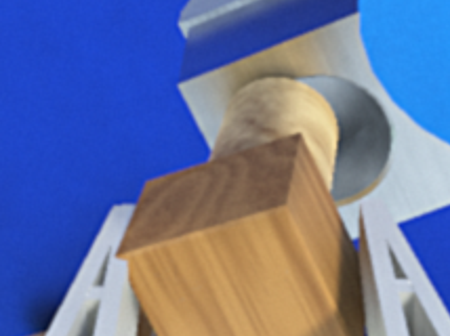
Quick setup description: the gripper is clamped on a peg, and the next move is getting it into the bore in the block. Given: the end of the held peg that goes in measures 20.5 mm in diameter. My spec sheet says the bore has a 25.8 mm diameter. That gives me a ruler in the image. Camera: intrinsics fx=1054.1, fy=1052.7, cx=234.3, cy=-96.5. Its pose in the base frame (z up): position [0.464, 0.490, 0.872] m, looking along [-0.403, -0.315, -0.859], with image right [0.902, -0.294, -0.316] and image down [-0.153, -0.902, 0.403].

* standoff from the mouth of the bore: 1.4 mm

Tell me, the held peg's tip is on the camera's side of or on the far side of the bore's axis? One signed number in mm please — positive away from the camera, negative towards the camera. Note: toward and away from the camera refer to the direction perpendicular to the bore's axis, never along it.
-4.0

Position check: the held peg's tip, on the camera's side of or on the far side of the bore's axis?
camera's side
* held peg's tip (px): [280, 129]
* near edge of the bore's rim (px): [318, 79]

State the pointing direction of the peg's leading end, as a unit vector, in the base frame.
[-0.19, -0.06, -0.98]

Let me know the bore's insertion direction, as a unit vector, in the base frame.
[-0.31, -0.04, -0.95]
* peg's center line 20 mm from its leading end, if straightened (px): [280, 191]
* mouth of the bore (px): [320, 143]
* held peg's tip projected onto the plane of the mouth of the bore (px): [280, 125]

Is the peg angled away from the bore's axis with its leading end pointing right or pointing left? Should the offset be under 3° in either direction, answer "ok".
right

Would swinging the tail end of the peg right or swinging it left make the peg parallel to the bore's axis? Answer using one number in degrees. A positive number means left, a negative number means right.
-7.2
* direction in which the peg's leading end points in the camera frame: [0.16, -0.31, 0.94]

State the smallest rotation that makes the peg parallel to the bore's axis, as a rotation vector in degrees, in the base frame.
[1, 7, -1]

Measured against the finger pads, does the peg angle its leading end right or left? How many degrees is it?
9.2° right
